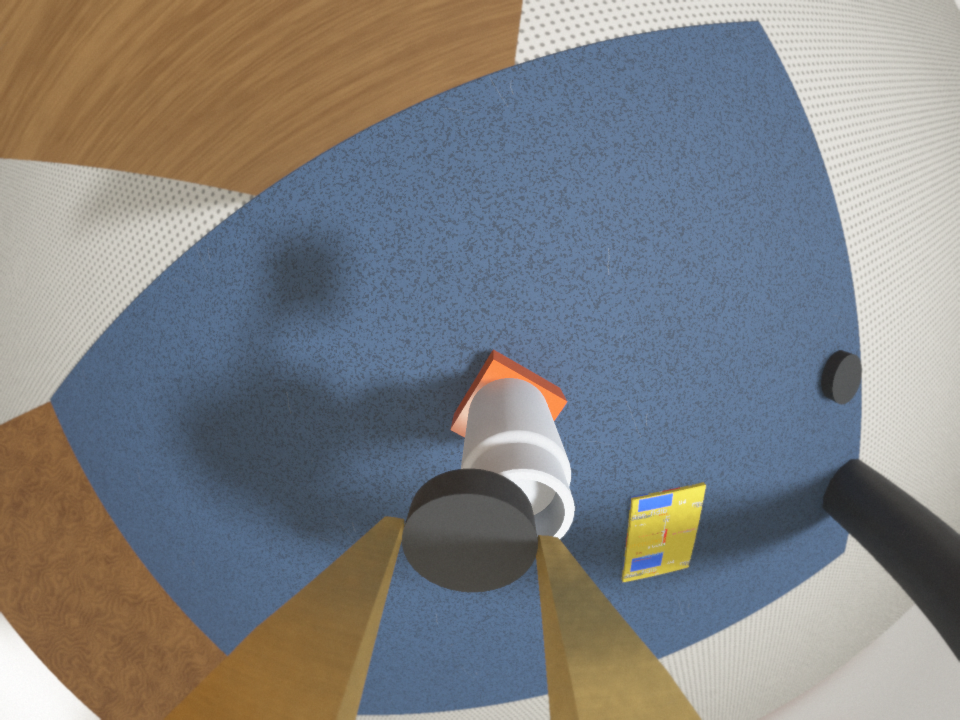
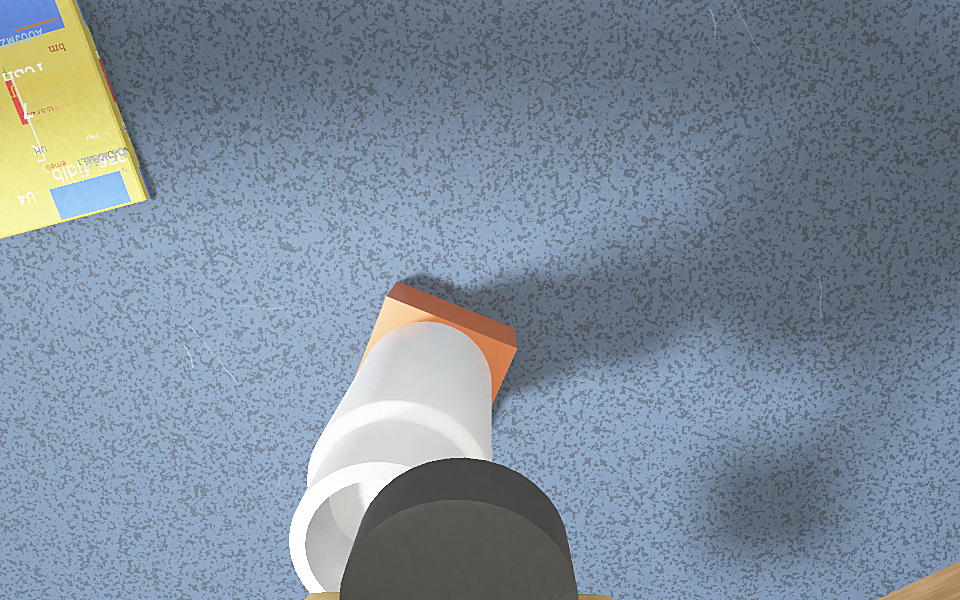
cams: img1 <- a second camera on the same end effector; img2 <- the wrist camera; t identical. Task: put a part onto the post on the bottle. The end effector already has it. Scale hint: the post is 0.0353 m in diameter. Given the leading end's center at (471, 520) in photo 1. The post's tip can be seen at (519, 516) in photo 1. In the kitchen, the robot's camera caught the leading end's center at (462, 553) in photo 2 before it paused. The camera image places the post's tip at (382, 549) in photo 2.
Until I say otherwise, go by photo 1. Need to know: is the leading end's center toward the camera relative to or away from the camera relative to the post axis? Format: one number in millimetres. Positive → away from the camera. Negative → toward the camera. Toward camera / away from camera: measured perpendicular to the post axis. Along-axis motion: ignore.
-1.2
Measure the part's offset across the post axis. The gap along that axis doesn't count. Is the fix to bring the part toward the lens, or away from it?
Away from the lens, 1.2 mm.
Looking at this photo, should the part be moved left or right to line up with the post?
It should be moved right.
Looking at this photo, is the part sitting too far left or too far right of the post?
It's sitting too far left.
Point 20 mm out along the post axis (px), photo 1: (524, 559)
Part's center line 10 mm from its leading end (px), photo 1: (469, 540)
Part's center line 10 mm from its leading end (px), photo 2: (459, 591)
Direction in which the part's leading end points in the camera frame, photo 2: [0.02, -0.24, 0.97]
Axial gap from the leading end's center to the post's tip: 2.7 mm
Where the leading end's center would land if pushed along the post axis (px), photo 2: (463, 544)
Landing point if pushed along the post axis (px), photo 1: (471, 515)
